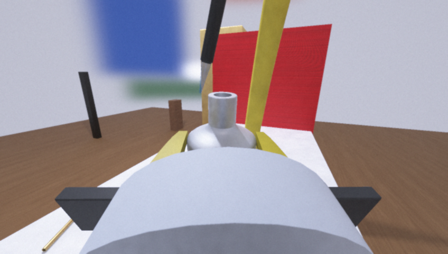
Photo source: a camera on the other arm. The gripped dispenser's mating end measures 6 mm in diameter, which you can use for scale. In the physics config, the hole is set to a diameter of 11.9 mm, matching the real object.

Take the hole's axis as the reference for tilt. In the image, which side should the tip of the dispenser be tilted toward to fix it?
Right
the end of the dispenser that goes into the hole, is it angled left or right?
left
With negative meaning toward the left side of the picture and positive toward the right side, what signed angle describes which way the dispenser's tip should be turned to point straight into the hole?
+13°
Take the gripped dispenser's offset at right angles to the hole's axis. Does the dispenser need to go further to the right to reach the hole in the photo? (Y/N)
Y
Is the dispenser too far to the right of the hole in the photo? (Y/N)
N
